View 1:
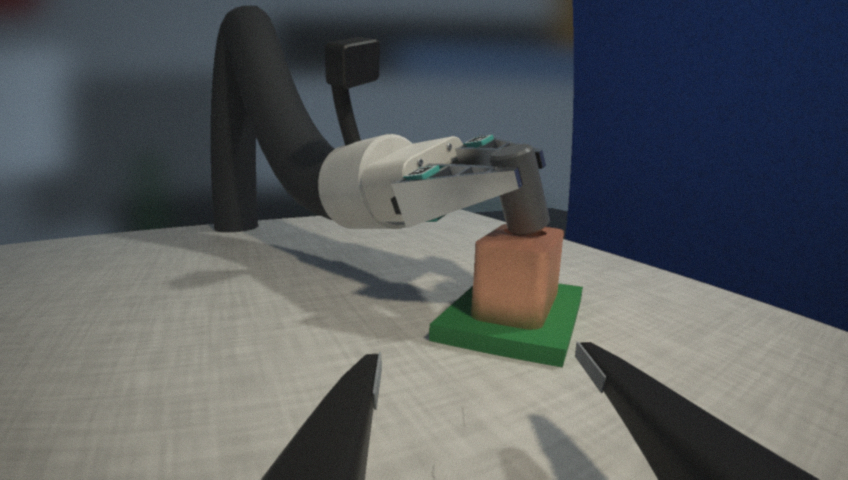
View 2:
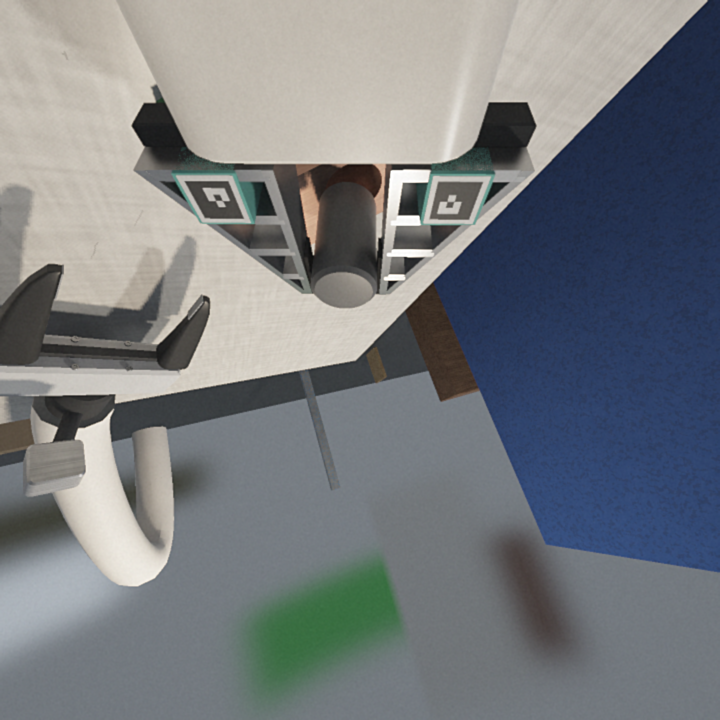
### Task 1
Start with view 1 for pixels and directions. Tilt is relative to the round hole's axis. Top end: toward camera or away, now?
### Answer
toward

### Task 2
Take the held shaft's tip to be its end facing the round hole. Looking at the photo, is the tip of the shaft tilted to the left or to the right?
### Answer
To the right.

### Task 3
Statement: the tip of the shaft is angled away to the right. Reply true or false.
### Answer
true

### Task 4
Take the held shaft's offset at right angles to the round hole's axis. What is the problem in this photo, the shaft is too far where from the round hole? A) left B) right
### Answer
B

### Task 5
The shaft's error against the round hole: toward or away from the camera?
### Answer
Toward

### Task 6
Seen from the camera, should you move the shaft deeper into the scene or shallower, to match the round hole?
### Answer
Deeper
